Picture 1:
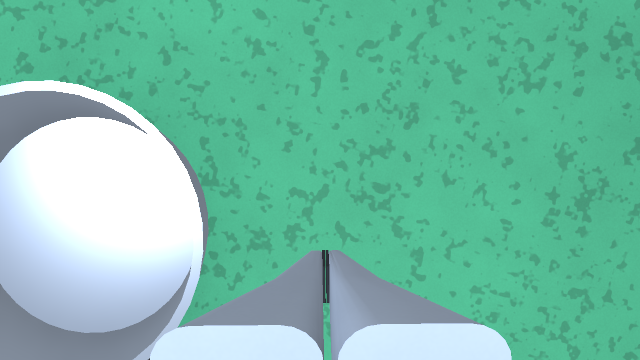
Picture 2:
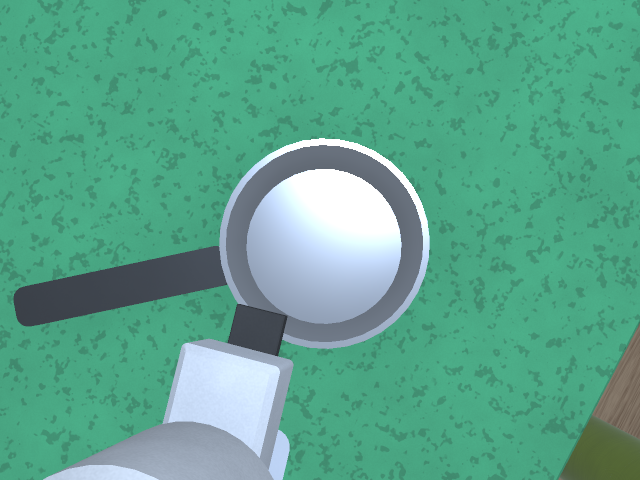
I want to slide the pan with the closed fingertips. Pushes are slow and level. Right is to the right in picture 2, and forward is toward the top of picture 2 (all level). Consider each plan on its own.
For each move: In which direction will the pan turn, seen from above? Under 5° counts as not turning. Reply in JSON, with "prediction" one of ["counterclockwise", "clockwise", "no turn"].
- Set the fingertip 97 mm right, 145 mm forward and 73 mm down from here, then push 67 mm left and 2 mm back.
{"prediction": "counterclockwise"}
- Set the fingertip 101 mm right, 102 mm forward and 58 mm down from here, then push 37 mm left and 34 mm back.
{"prediction": "clockwise"}
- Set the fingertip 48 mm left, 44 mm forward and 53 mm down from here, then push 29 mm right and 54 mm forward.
{"prediction": "clockwise"}
